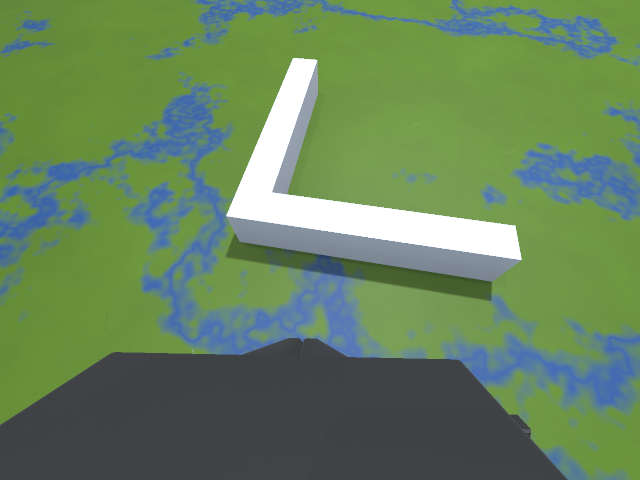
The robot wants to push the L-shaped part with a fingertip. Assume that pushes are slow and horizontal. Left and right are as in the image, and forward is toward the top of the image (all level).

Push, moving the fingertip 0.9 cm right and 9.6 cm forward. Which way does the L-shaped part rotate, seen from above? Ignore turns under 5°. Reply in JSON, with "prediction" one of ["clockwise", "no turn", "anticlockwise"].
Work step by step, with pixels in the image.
The push goes from (302, 351) to (322, 181).
In the image, it goes mostly up.
The center of mass is at (322, 178).
The push's line passes through the center of mass.
Pushing up, through the center of mass, slides it with almost no turn.
Answer: {"prediction": "no turn"}

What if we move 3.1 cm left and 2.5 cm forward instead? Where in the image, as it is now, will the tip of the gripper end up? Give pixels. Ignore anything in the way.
(239, 295)

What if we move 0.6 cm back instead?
(302, 367)

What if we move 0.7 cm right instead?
(317, 351)

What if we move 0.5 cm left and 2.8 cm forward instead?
(293, 289)

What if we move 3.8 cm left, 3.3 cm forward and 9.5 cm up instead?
(85, 101)

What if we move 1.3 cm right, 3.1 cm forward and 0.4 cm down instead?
(330, 286)
